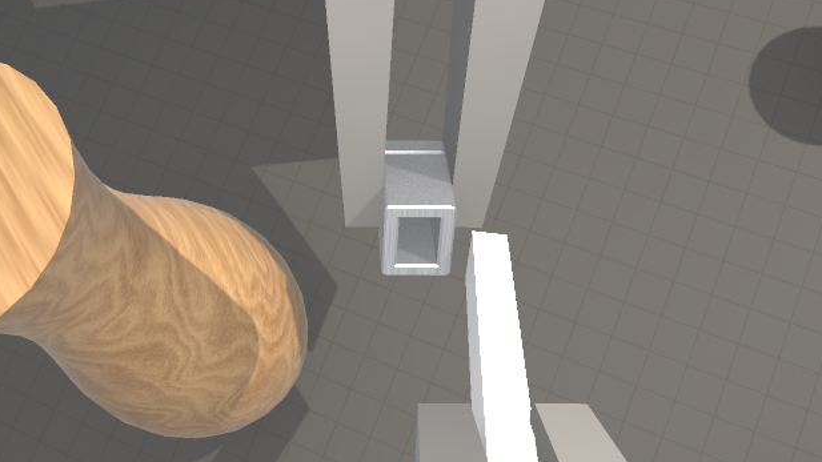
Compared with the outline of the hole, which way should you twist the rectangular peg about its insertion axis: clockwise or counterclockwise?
Twist it counterclockwise.

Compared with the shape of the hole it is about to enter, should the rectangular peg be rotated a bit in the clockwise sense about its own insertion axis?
No

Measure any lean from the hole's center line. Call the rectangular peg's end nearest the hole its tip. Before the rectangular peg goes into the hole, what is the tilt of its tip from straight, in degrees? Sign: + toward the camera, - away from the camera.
-12°

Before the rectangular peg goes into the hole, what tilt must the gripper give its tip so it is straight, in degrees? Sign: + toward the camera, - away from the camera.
+12°

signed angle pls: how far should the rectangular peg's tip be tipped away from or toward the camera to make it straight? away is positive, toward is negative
-12°

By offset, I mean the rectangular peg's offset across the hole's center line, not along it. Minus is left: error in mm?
11.7 mm

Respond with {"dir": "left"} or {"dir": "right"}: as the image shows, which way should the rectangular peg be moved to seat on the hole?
{"dir": "left"}

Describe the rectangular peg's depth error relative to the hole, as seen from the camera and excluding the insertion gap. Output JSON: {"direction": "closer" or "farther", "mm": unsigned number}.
{"direction": "farther", "mm": 4.6}

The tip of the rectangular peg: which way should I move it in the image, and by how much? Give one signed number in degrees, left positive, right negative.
4°

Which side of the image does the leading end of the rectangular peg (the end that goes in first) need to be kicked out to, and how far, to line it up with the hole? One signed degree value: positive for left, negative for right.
4°
